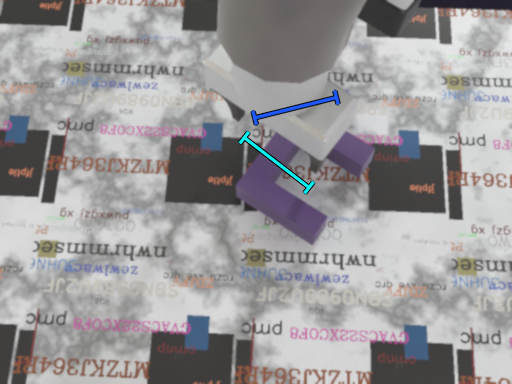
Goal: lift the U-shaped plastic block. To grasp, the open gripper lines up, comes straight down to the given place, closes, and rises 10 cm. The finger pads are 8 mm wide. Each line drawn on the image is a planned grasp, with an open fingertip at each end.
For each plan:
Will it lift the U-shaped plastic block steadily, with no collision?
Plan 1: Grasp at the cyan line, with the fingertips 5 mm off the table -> Yes.
